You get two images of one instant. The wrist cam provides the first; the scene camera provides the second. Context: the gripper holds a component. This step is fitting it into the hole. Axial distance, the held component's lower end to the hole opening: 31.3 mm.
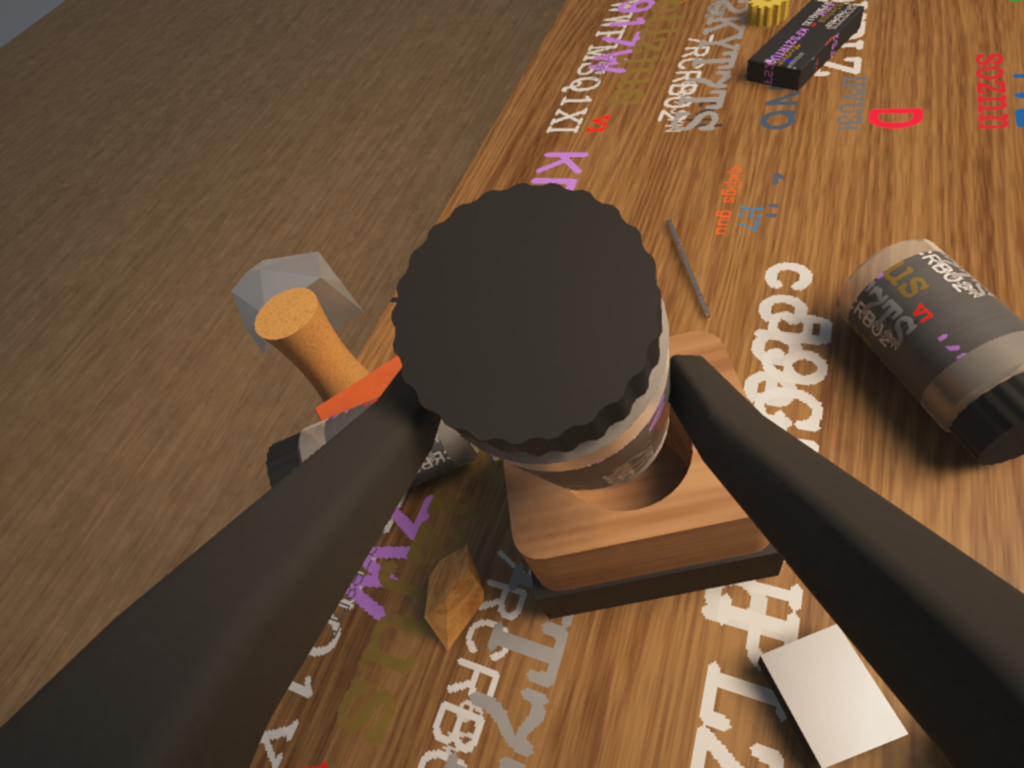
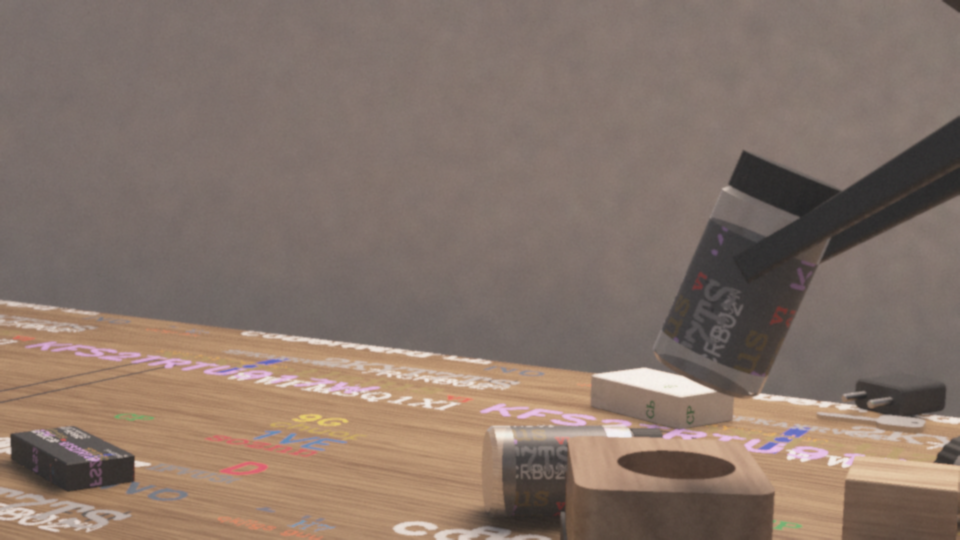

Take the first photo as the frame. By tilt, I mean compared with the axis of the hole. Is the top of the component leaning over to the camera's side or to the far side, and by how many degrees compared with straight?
To the camera's side, 20 degrees.

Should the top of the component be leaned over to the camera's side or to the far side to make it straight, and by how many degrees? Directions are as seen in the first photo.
To the far side, 20 degrees.

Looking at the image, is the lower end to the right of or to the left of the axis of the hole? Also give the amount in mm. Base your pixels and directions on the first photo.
left, 6.3 mm

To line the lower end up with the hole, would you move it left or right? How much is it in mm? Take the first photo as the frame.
right, 6.3 mm

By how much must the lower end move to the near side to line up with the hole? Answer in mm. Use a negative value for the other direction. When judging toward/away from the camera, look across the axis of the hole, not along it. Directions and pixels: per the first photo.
-7.0

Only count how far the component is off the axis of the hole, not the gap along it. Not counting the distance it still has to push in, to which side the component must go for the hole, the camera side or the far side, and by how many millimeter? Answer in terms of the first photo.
To the far side, 7.0 mm.
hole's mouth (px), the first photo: [621, 446]
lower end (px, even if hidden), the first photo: [589, 414]
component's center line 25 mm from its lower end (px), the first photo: [573, 390]
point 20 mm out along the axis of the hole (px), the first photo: [614, 410]
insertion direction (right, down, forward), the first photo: [0.24, 0.57, 0.79]
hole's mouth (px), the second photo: [676, 464]
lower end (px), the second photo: [703, 376]
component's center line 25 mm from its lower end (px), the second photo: [734, 306]
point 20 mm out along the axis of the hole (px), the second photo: [678, 405]
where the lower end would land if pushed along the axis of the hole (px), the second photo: [699, 469]
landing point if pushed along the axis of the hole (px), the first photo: [604, 472]
